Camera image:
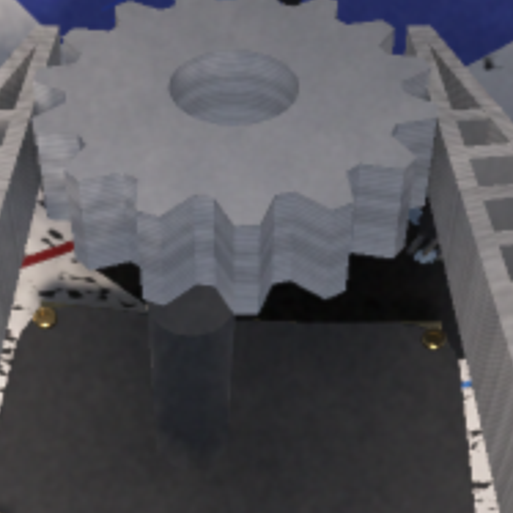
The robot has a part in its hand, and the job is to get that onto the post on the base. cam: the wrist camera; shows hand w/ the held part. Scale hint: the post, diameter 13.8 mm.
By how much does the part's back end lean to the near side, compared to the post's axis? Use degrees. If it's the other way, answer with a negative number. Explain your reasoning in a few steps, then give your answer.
If it were straight, the part would be seen about 40° from end-on
It's seen about 48° from end-on
Its back end leans 48 - 40 = 8° to the far side, so its leading end points to the near side
Answer: -8
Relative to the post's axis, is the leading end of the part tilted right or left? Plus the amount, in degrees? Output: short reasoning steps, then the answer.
Leading end at (234, 173)
10 mm back along its center line: (234, 106)
If it were straight, that would be at (236, 115)
The difference has a component of 2.4 px left
At about 9.19 px/mm, that's 2.4 / 9.19 = 0.3 mm
Its back end leans asin(0.3 / 10) = 2° that way, so its leading end points right
Answer: 2 deg right
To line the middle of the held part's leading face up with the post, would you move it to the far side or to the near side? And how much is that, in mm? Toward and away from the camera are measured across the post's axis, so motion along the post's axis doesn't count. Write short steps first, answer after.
Leading end at (234, 173), post at (191, 300)
Gap along the axis ≈ 47.6 mm
Pushed straight on, it lands at (225, 363)
Its miss has a component of 62.9 px to the near side
Scale that way ≈ 5.29 px/mm
Offset = 62.9 / 5.29 = 11.9 mm
Answer: 11.9 mm to the far side
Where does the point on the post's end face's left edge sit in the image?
(147, 298)
